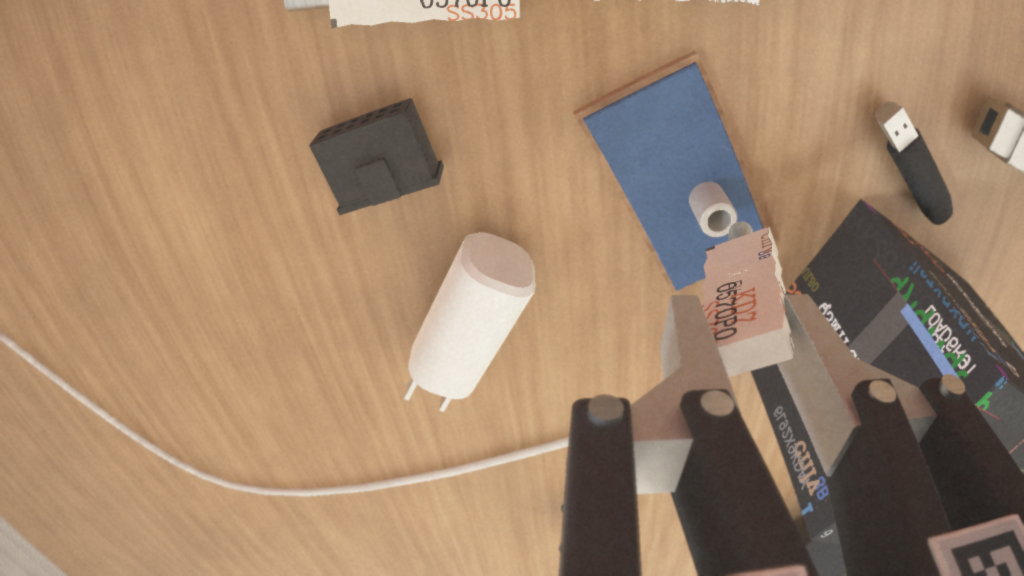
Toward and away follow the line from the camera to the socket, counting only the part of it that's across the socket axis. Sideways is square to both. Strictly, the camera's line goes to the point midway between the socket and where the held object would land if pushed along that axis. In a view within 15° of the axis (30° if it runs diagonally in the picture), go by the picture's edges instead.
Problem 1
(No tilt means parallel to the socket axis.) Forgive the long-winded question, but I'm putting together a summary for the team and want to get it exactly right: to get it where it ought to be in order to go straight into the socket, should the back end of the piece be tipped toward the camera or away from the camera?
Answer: Away
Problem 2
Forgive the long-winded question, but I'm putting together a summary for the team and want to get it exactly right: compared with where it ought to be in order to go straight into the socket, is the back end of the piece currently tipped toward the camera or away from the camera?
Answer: Toward
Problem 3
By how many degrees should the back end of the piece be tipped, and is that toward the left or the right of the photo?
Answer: 9.6°, toward the right.
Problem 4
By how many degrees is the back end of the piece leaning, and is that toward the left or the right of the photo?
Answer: 9.6°, toward the left.
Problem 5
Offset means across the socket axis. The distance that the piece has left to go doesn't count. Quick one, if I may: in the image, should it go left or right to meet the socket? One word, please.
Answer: left
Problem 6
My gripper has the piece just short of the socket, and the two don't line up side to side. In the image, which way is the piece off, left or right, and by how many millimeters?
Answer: Right, 3.4 mm
